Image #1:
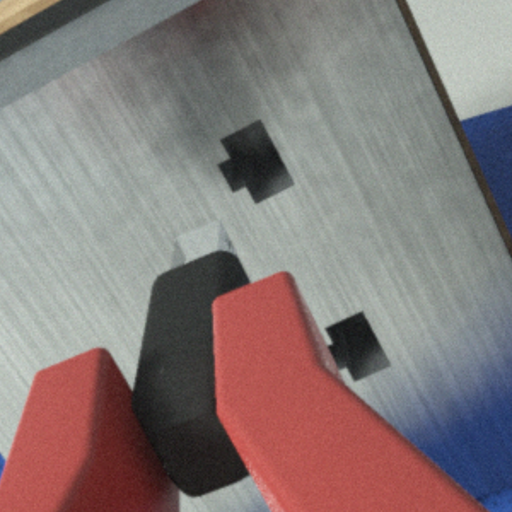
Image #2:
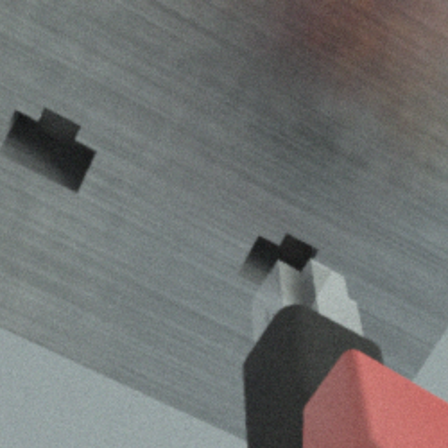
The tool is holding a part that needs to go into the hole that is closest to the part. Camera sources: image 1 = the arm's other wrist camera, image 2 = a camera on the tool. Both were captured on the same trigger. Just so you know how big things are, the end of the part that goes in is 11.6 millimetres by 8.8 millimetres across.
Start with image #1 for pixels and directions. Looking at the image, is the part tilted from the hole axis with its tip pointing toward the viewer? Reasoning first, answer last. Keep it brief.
If it were straight, the part would be seen about 26° from end-on
It's seen about 22° from end-on
Its back end leans 26 - 22 = 4° toward the viewer, so its tip points away from the viewer
So: No
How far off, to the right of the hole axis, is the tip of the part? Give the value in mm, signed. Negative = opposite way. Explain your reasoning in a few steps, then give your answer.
Tip at (215, 263), hole at (257, 162)
Gap along the axis ≈ 25.1 mm
Pushed straight in, it lands at (214, 190)
Its miss has a component of 45.3 px to the left
Scale that way ≈ 6.54 px/mm
Offset = 45.3 / 6.54 = 6.9 mm
So: -6.9
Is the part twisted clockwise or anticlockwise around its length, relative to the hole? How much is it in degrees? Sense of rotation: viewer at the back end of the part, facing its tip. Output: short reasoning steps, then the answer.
Across its tip, its midline runs from (186, 275) to (244, 251)
Matched to the hole, that would run from (187, 277) to (244, 249)
So it's rolled about 3° clockwise
So: Clockwise, 3 deg
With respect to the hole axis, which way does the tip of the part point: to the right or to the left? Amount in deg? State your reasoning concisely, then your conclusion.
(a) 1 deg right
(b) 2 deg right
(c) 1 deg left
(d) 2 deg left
Tip at (215, 263)
50 mm back along its center line: (201, 448)
If it were straight, that would be at (219, 479)
The difference has a component of 15.8 px to the left
At about 9.72 px/mm, that's 15.8 / 9.72 = 1.6 mm
Its back end leans asin(1.6 / 50) = 2° that way, so its tip points to the right
So: b
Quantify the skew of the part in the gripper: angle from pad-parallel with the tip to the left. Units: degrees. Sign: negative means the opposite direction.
0
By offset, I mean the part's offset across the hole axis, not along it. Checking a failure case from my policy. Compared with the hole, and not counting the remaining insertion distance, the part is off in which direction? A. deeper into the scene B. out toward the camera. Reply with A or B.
A
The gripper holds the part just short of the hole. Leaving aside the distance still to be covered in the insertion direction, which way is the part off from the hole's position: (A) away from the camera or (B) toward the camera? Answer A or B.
A
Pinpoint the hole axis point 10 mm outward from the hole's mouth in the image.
(260, 188)
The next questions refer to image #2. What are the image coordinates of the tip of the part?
(303, 300)
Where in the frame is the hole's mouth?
(284, 273)
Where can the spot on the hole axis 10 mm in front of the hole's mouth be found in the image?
(282, 303)
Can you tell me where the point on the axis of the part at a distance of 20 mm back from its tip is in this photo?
(315, 383)
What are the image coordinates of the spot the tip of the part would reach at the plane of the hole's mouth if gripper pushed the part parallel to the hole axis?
(305, 224)
